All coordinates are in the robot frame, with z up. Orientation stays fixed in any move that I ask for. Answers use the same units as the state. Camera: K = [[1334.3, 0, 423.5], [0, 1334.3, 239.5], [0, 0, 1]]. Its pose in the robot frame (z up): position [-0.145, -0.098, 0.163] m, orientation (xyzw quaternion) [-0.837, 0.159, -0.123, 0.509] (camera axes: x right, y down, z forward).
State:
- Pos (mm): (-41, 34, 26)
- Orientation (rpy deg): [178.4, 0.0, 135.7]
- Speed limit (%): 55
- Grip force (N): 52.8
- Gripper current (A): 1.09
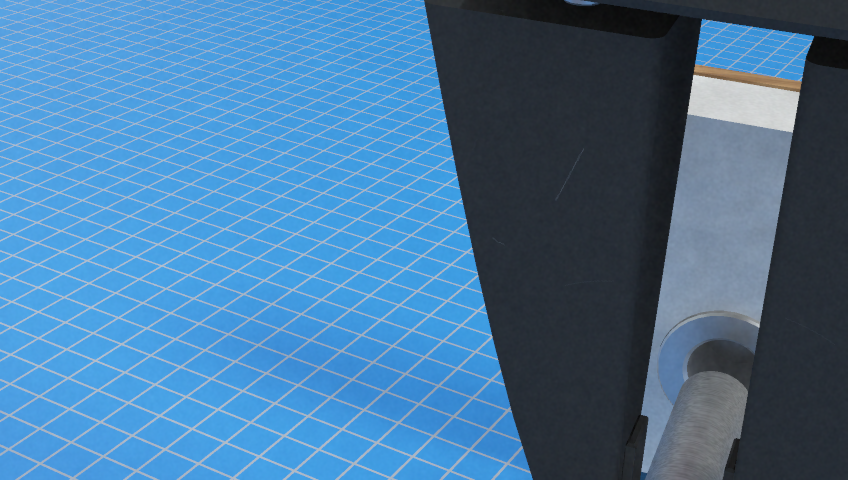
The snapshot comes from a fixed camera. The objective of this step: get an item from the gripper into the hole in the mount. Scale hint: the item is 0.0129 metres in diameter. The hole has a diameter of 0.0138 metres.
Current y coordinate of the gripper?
34 mm

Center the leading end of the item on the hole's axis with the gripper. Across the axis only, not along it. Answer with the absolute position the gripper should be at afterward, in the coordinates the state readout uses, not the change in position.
(-41, 34, 26)
